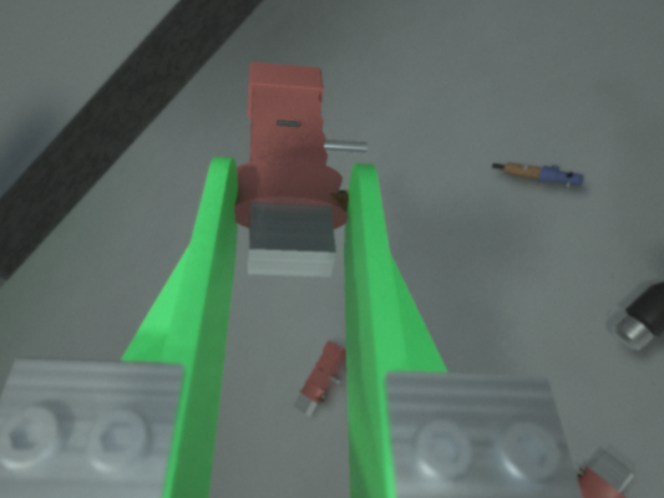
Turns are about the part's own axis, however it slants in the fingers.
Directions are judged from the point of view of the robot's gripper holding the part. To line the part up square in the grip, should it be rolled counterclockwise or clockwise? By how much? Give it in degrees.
Counterclockwise, 3.9 degrees
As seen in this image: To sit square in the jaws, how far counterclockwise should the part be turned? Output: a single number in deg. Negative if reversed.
3.9
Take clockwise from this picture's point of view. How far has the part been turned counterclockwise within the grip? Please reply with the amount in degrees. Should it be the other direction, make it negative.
-3.9
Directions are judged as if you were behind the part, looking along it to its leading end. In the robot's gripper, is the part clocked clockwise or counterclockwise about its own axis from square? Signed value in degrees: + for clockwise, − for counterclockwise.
3.9
